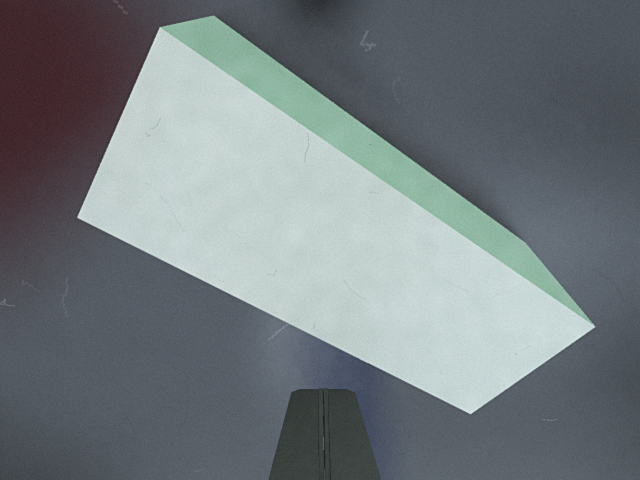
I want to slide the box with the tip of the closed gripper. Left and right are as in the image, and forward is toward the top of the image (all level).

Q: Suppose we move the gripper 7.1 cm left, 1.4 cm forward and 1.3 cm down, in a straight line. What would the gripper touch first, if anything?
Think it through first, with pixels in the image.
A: Path of the gripper's tip: (323, 394) to (54, 321)
Height above the table: 2.8 cm to 1.5 cm
Nothing is in the way.
Answer: Nothing

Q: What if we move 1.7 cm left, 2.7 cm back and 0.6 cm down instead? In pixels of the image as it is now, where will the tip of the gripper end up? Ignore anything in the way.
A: (267, 434)
